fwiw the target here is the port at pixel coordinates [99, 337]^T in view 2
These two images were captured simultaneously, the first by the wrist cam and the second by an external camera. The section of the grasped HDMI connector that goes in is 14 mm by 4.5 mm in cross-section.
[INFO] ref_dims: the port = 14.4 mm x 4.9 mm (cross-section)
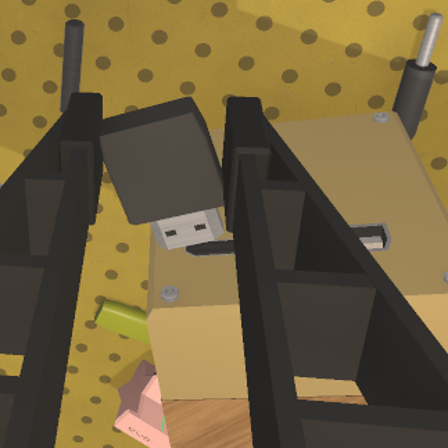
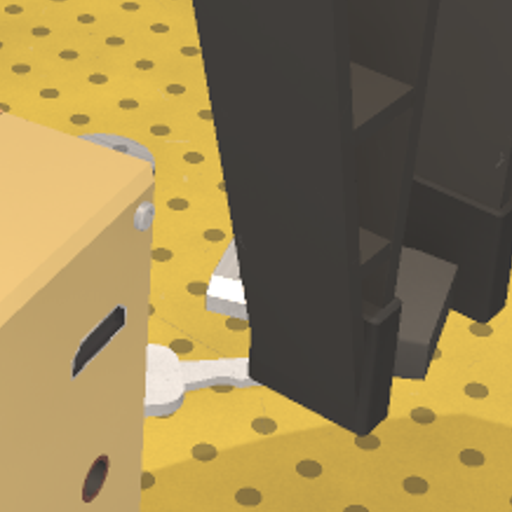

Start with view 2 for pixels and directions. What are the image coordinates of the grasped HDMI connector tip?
(221, 268)
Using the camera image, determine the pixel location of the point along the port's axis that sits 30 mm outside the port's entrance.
(285, 410)
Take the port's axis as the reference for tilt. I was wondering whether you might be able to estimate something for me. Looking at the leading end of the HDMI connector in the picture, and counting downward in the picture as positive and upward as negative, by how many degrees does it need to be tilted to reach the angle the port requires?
-6°
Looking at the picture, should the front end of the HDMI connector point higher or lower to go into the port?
higher
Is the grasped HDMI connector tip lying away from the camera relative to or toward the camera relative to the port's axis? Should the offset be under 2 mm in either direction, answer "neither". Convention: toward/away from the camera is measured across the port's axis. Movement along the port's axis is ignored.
toward
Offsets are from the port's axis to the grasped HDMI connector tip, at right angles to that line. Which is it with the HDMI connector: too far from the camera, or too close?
Too close to the camera, 8 mm.
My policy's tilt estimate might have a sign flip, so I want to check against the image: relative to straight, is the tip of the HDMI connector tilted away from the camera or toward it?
The tip is tilted toward the camera.
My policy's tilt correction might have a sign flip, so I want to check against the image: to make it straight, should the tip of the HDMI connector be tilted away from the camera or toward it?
The tip should be tilted away from the camera.
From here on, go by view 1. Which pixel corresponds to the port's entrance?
(216, 247)
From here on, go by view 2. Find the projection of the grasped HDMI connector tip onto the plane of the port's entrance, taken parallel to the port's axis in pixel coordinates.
(117, 230)
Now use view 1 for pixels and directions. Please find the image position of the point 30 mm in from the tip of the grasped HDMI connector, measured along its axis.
(146, 121)
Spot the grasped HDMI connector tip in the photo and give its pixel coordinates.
(191, 238)
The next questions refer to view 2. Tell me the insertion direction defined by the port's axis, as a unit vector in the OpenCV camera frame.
[-0.88, -0.27, 0.39]
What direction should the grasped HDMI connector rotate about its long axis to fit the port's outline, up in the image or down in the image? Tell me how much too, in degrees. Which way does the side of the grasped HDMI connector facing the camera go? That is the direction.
0 degrees
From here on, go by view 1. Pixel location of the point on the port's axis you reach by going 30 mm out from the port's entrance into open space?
(202, 141)
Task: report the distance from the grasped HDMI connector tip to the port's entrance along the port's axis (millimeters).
17 mm
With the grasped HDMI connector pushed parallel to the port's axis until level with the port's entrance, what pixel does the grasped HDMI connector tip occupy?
(200, 297)
